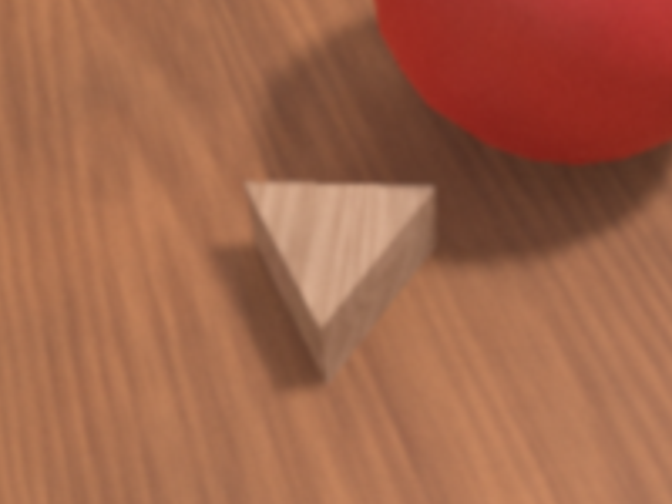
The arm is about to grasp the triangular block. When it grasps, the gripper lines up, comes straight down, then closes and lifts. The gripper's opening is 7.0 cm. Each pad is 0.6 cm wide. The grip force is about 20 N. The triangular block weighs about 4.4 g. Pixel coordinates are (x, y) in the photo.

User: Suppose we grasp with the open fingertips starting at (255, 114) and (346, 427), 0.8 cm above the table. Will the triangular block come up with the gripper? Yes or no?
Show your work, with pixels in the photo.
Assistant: Way in: clear.
The fingers overlap it by 0.8 cm from their tips.
Width at the pads: 3.2 cm
Once gripped, the pads press on it about 10° from head-on.
Weight: about 4.4 g
Center of mass: (336, 259), 0.8 cm horizontally from the middle of where it's gripped
The pads can hold that.
Answer: Yes
